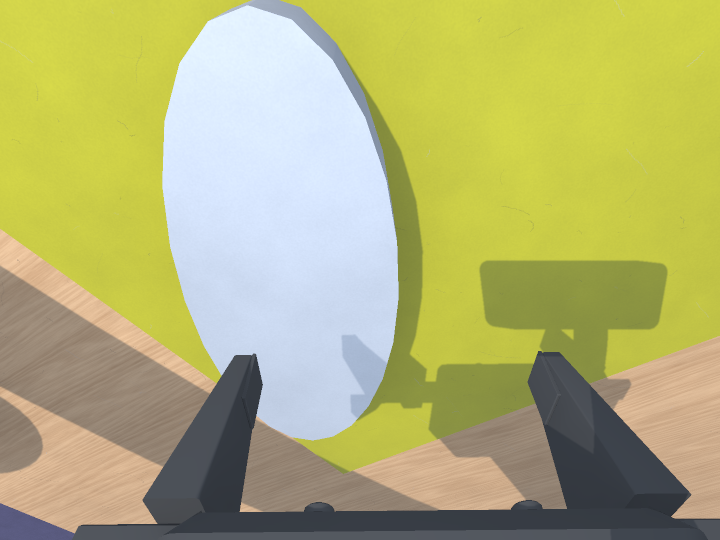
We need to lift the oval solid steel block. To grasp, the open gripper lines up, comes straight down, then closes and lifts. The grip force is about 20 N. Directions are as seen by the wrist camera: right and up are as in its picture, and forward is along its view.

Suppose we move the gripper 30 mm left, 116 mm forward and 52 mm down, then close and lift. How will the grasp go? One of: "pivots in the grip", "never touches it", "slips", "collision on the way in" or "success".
slips

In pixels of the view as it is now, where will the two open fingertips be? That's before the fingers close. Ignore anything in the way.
(254, 415) and (394, 414)
